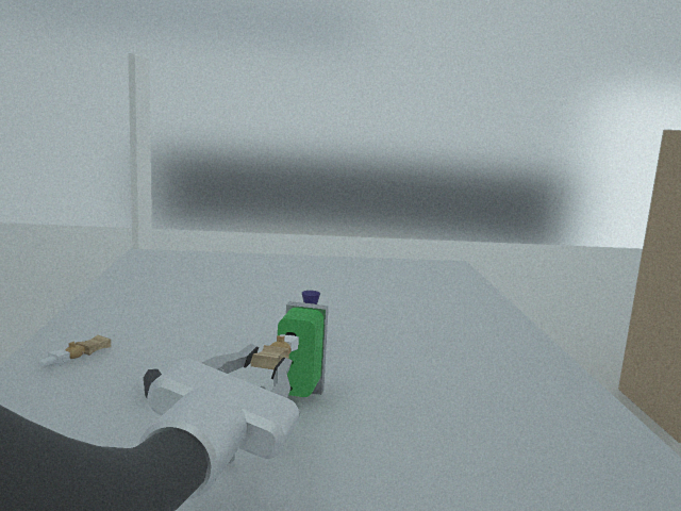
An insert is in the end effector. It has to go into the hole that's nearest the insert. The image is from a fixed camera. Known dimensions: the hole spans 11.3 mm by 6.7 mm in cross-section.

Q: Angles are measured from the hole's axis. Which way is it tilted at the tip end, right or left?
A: right
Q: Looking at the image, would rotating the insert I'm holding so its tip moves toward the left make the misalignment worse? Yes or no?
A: No
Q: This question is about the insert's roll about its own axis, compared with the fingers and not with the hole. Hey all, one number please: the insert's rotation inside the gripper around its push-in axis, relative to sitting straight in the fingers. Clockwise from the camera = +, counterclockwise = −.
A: -15°
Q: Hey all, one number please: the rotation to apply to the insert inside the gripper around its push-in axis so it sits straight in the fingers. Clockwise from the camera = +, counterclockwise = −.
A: 15°
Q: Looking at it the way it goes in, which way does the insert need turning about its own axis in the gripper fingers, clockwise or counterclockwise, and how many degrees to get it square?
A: 15° clockwise
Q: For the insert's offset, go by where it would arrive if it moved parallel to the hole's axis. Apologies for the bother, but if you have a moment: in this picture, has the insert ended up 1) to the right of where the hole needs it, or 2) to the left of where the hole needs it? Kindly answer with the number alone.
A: 1
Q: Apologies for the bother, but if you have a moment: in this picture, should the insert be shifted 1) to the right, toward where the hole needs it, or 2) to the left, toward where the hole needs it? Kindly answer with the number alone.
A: 2
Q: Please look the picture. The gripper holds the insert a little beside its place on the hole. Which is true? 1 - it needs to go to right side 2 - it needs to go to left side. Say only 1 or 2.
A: 2
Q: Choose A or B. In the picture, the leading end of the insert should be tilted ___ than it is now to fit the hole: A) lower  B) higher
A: B
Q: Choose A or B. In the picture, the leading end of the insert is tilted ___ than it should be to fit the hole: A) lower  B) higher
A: A
